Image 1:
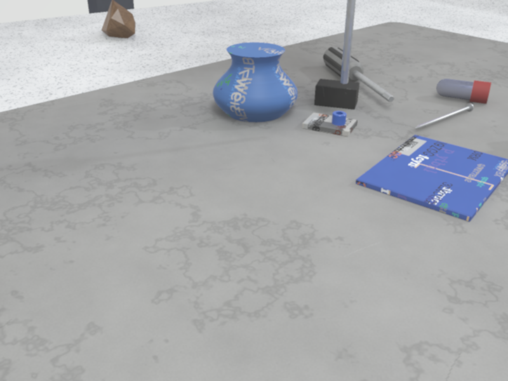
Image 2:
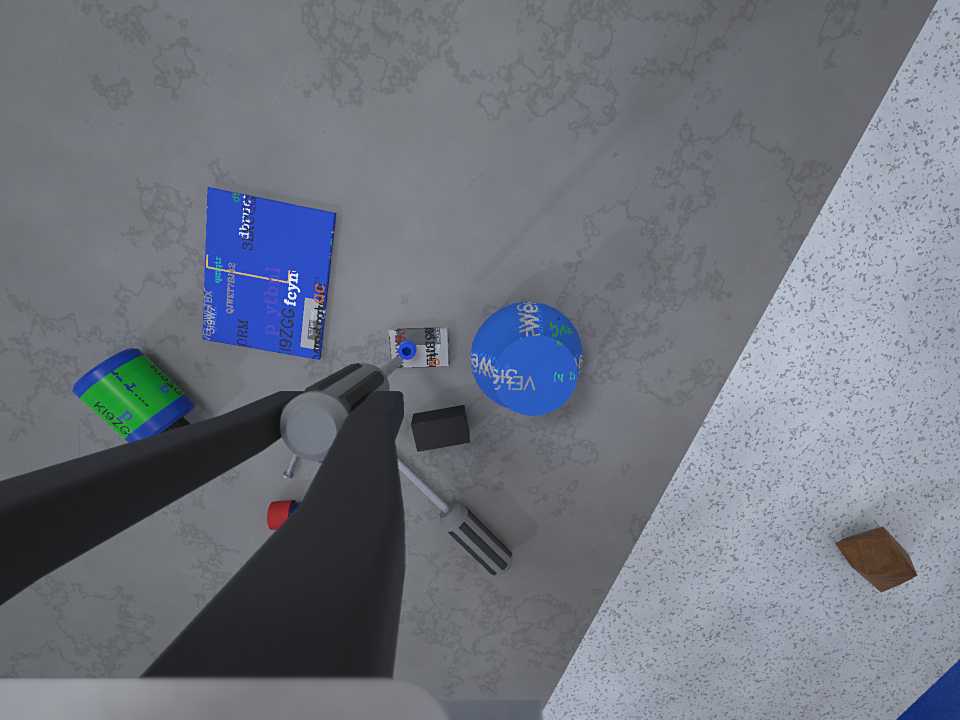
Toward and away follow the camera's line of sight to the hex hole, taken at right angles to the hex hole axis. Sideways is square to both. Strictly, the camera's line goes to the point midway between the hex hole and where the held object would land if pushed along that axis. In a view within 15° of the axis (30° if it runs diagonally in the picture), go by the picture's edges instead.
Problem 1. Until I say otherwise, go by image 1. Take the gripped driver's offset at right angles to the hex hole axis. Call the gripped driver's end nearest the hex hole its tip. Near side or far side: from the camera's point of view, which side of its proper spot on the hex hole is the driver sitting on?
Near side
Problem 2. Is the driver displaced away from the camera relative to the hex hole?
No
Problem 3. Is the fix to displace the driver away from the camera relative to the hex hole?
Yes
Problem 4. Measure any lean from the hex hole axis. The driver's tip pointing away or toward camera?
away
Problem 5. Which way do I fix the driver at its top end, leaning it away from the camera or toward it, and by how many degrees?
Away from the camera, 9°
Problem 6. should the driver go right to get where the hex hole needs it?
no
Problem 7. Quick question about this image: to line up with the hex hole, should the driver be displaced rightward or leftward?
It should be displaced leftward.
